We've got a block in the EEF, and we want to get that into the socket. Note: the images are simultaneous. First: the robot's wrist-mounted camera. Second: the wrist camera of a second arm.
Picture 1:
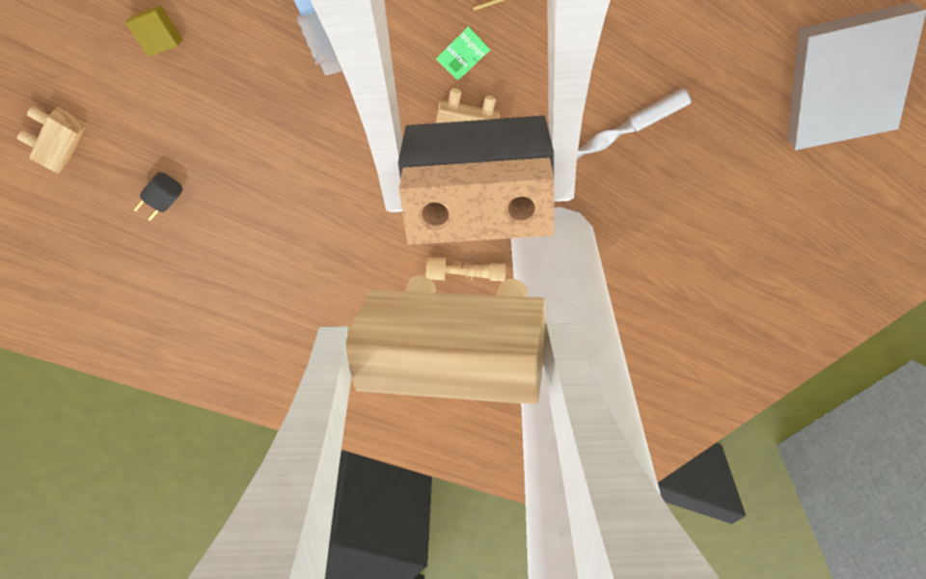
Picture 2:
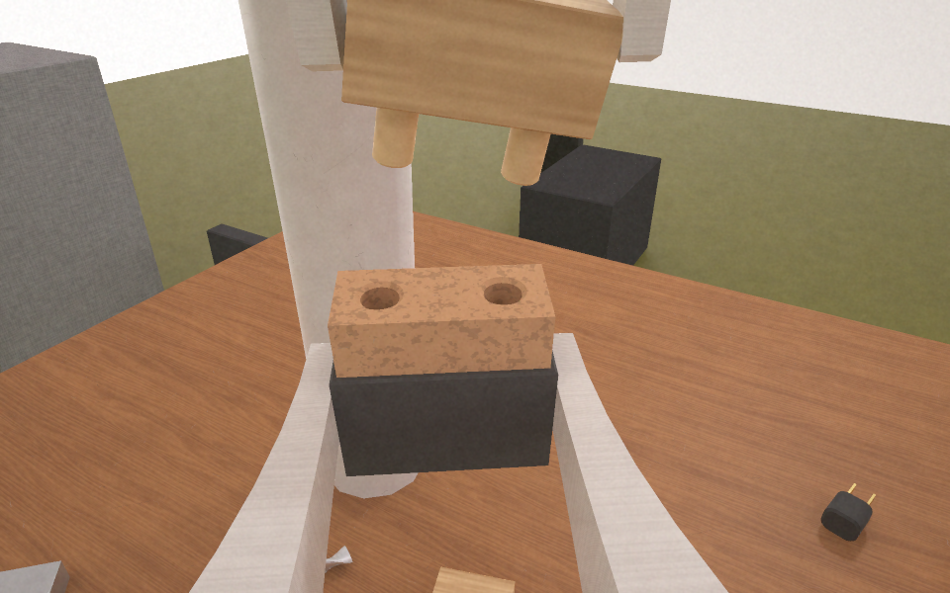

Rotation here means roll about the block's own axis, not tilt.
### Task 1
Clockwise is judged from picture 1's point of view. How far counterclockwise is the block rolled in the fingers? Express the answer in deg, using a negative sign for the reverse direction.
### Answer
6
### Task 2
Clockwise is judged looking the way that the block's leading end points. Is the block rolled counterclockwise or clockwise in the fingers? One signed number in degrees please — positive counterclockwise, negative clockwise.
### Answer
6
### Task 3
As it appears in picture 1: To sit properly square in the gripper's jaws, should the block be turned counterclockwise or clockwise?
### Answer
clockwise
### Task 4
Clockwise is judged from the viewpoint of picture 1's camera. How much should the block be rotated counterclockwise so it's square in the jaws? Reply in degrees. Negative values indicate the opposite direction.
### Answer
-6
